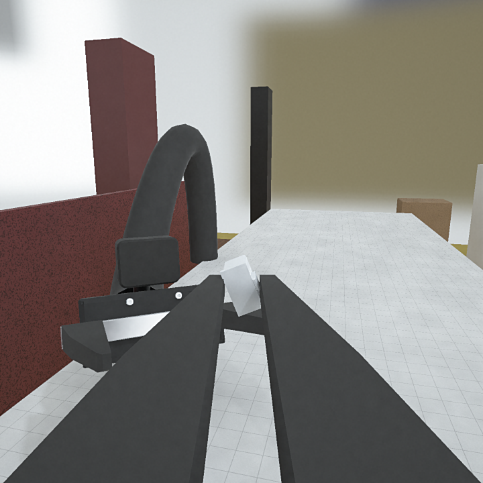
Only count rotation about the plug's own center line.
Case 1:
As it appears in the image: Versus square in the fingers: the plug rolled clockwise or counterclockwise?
Counterclockwise
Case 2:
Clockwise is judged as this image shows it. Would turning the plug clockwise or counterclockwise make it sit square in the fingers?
Clockwise
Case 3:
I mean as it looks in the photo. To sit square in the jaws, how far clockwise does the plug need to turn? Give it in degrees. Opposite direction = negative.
22
